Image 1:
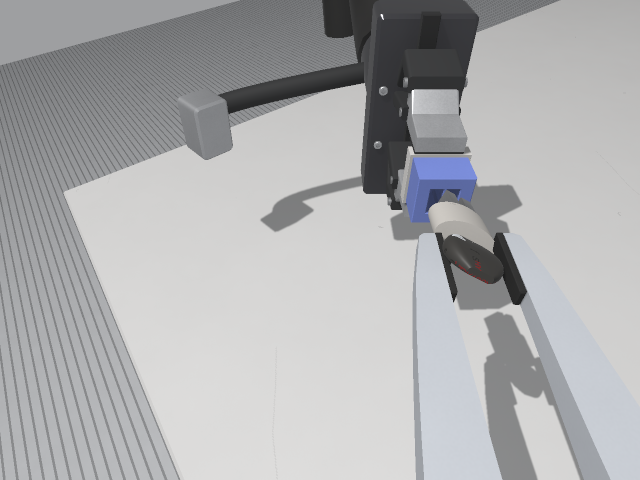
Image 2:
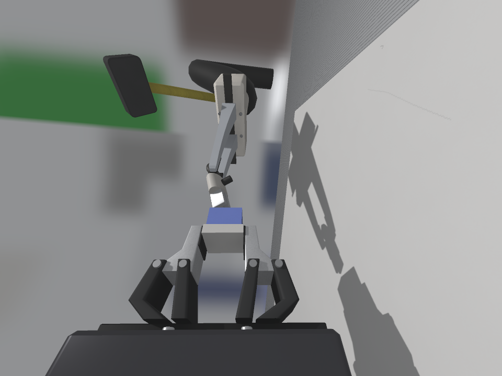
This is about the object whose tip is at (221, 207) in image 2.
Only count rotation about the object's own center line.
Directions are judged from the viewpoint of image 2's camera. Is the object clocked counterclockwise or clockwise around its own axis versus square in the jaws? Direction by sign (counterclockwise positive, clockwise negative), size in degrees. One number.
26
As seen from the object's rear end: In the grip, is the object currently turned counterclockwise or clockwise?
Clockwise
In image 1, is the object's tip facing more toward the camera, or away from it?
Away
